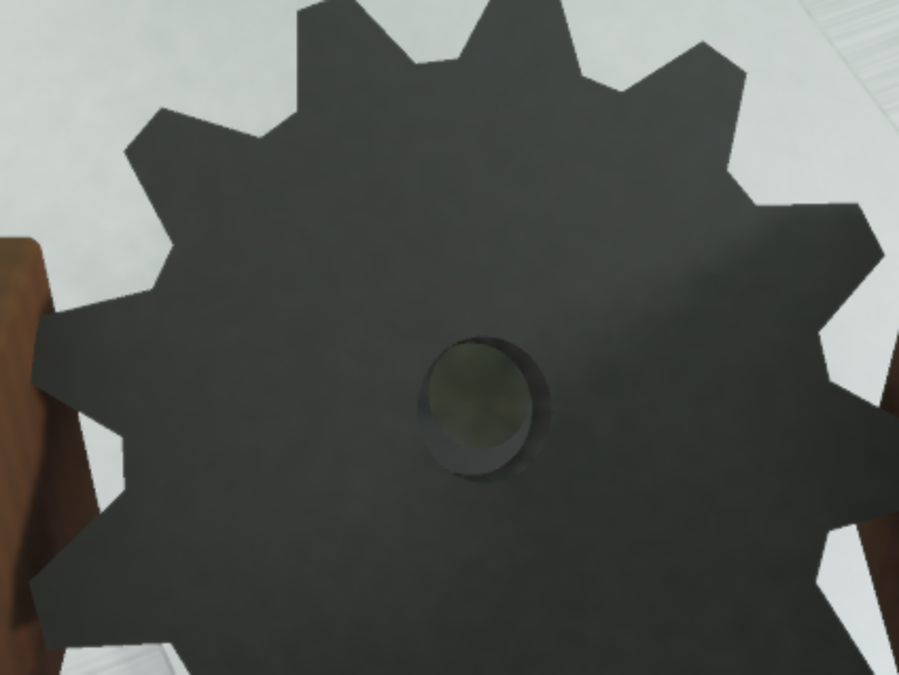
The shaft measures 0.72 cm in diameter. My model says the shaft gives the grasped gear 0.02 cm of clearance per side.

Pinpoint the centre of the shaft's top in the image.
(479,393)
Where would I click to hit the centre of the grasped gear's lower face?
(471,407)
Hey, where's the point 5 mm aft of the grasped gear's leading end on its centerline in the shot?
(478,408)
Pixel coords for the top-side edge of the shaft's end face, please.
(479,338)
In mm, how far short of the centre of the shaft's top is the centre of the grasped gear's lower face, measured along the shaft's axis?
Unclear from nearly end-on: probably 7 to 18 mm. A look from the side would settle it.
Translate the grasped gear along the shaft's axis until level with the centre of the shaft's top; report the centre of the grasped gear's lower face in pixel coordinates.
(476,406)
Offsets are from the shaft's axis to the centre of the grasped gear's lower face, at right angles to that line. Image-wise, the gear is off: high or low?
Low
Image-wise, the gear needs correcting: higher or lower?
Higher
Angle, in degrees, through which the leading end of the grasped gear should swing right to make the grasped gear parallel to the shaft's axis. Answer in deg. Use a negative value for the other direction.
7
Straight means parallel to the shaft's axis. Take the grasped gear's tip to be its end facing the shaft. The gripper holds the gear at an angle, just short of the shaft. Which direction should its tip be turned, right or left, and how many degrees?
Right, 7 degrees
